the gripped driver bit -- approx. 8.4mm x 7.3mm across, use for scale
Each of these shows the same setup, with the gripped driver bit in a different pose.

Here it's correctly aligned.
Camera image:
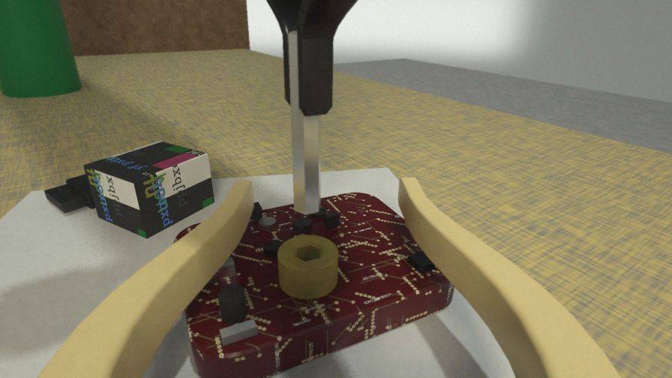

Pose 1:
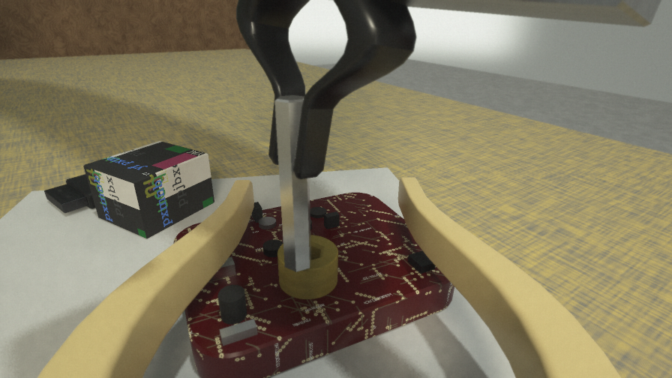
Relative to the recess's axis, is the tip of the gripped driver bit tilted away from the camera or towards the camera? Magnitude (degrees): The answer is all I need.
towards, 2.6 degrees
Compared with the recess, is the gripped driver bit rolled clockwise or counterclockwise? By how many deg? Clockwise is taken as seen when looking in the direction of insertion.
counterclockwise, 1.1 degrees
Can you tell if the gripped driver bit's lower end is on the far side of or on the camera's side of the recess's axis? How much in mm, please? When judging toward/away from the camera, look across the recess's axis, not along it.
camera's side, 7 mm

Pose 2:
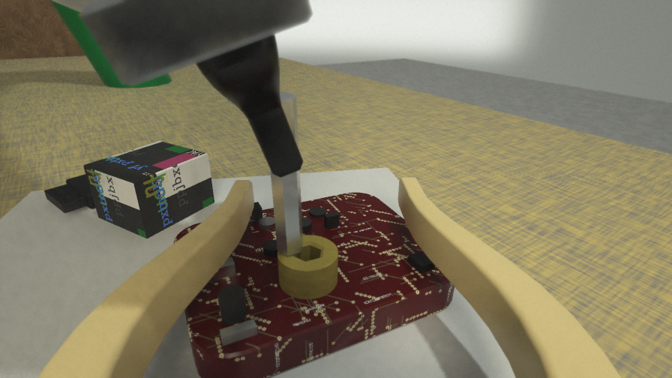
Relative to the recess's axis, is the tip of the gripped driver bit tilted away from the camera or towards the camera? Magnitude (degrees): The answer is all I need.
away, 4.5 degrees
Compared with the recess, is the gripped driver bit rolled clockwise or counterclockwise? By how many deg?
clockwise, 1.1 degrees
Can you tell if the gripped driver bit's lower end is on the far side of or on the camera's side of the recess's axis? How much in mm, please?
far side, 1 mm

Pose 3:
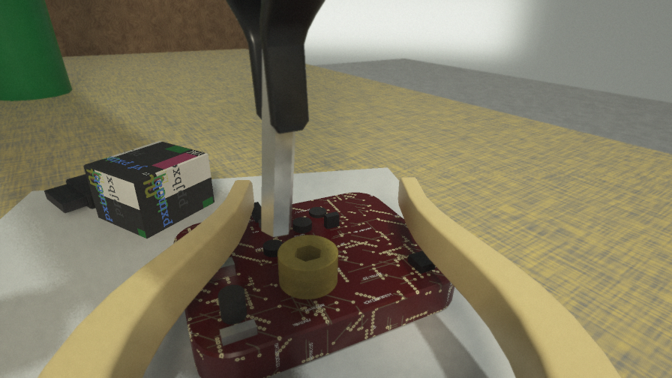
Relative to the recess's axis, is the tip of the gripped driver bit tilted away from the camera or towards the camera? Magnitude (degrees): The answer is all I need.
away, 1.7 degrees
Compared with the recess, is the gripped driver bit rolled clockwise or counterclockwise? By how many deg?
counterclockwise, 0.2 degrees
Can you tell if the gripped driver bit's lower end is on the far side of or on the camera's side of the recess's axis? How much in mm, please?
camera's side, 10 mm

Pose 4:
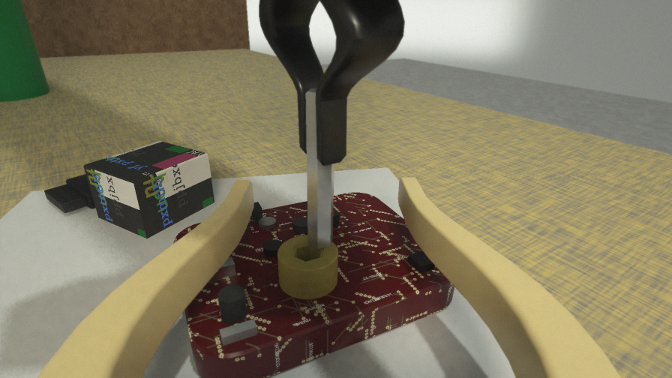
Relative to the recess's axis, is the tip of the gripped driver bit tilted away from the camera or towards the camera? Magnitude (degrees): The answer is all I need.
0.0 degrees
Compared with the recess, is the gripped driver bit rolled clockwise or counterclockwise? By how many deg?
clockwise, 5.7 degrees
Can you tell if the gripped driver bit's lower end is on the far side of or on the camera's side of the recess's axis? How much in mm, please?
far side, 4 mm

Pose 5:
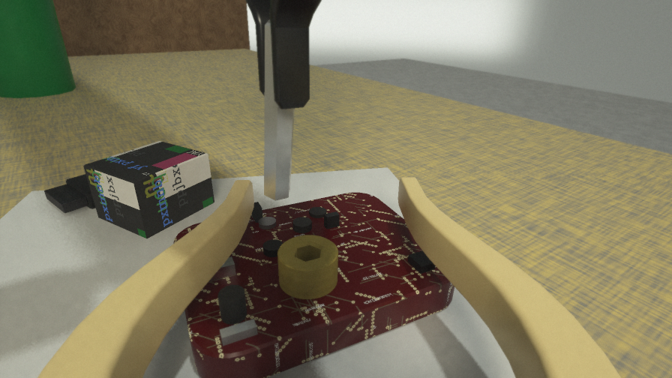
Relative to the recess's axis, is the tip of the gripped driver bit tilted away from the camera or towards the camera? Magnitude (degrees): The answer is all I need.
away, 9.8 degrees
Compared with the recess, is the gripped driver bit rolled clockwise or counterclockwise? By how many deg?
counterclockwise, 3.5 degrees
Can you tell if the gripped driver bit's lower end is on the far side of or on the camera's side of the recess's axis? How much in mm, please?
far side, 5 mm

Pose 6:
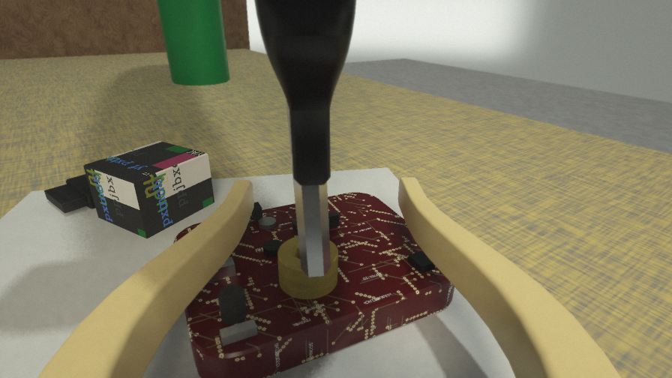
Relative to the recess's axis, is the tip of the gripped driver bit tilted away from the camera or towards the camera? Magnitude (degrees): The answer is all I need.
away, 1.3 degrees
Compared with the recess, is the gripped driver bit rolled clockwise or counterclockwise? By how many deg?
clockwise, 21.8 degrees
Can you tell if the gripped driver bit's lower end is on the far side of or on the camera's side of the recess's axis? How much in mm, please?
camera's side, 12 mm

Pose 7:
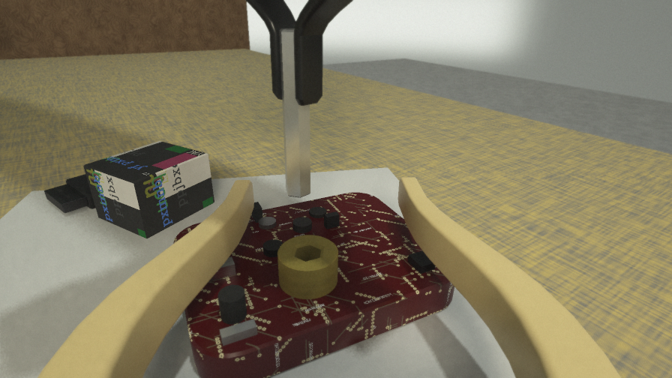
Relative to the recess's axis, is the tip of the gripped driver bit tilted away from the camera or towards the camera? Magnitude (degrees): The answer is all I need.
away, 0.1 degrees
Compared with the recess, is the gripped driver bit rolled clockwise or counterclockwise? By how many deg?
counterclockwise, 18.8 degrees
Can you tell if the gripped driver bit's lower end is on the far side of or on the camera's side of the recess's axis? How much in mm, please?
far side, 11 mm
